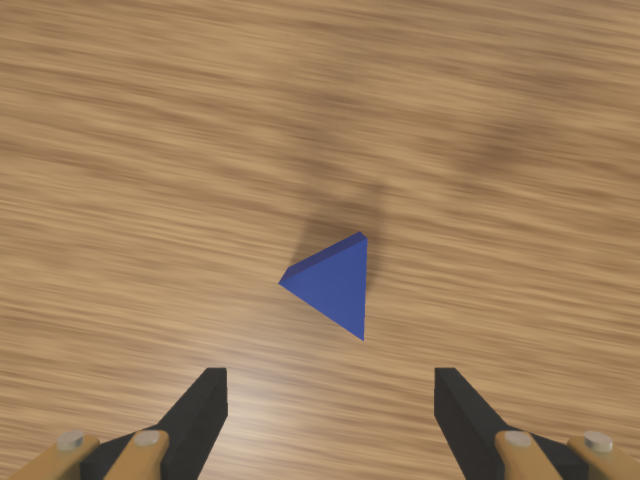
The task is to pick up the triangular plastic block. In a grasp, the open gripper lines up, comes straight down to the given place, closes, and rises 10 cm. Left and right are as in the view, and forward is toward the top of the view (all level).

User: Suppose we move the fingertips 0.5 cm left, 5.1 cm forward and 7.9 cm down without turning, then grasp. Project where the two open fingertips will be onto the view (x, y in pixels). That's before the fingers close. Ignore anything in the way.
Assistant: (255, 212) and (384, 211)

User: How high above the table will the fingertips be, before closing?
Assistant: 1.2 cm

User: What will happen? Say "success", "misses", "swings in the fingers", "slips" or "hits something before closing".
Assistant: misses

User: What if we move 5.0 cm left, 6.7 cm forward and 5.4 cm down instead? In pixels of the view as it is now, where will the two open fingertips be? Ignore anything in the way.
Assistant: (136, 175) and (283, 173)

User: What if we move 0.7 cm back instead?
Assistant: (227, 413) and (433, 414)

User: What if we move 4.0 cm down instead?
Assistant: (252, 345) and (408, 345)

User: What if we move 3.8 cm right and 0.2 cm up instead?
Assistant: (356, 395) and (568, 395)

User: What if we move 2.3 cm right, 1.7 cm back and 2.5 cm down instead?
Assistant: (308, 406) and (479, 407)

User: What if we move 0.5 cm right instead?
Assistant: (242, 392) and (449, 392)

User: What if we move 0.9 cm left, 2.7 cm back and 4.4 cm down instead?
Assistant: (233, 408) and (383, 408)

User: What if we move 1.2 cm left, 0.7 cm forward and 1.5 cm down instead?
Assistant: (201, 351) and (385, 351)
